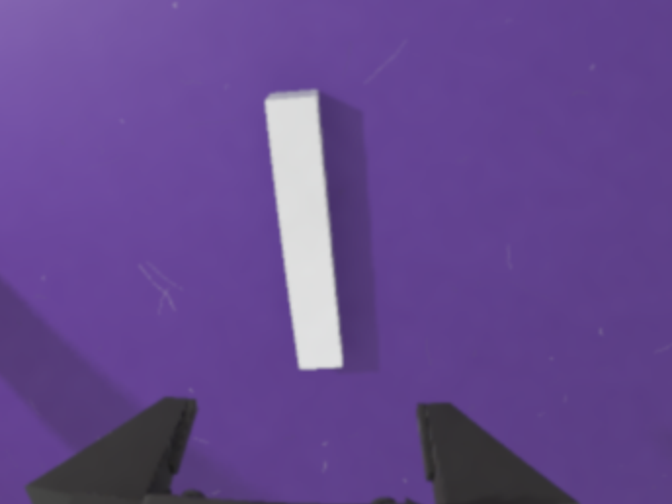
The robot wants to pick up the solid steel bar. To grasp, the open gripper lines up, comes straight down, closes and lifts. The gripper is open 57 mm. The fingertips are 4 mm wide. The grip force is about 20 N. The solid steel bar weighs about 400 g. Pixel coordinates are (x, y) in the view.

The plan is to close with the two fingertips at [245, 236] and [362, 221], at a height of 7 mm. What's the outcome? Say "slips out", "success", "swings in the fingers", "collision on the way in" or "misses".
success
